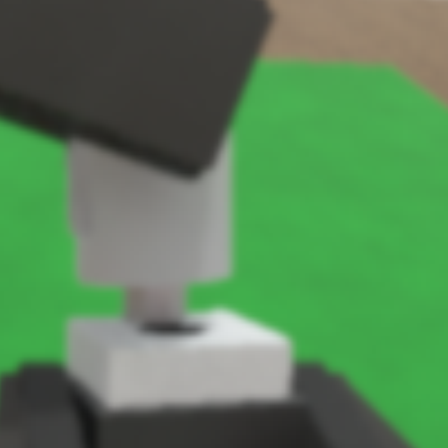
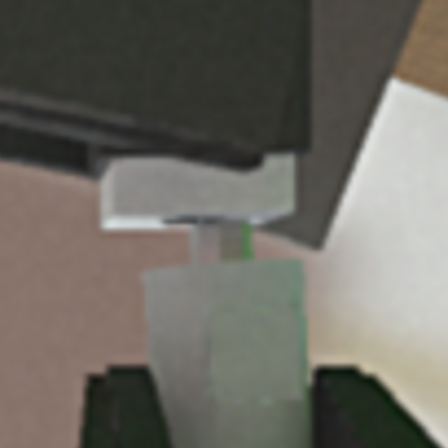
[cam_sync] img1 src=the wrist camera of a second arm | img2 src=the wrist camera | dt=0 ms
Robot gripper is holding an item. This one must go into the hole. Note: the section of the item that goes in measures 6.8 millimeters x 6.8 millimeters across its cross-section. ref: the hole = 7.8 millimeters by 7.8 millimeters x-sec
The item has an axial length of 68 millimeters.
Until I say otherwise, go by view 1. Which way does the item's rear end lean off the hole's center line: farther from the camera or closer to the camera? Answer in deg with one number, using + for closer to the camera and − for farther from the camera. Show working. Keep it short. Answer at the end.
If it were straight, the item would be seen about 80° from end-on
It's seen about 82° from end-on
Its rear end leans 82 - 80 = 2° farther from the camera, so its tip points closer to the camera
=> -2
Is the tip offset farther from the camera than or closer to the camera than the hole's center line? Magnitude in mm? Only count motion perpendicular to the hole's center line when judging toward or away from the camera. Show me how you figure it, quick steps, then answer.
View 1: tip at (154, 320), hole at (172, 329)
View 2: tip at (220, 223), hole at (190, 220)
Let g be the gap along the axis, d the offset away from view 1's camera, and s the offset to the right in view 1
s ≈ -2.1 mm
In view 1 it looks 1.0 mm out along the axis: 0.98 g + 0.18 d = 1.0
In view 2 it looks 3.4 mm across the axis (right is positive): 0.9 d - 0.44 s = 3.4
Solving: g = 0.5 mm, d = 2.8 mm
=> 2.8 mm farther
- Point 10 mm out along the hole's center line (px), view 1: (175, 240)
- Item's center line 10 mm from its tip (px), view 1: (152, 232)
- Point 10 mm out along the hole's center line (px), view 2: (192, 305)
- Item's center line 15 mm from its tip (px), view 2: (227, 350)
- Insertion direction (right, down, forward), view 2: [-0.03, -1.00, -0.09]
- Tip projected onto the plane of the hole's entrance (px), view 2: (220, 219)
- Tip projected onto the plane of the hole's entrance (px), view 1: (154, 325)
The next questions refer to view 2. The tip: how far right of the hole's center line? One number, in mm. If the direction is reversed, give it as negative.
3.4
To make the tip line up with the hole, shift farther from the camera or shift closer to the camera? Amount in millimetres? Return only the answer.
0.6 mm farther
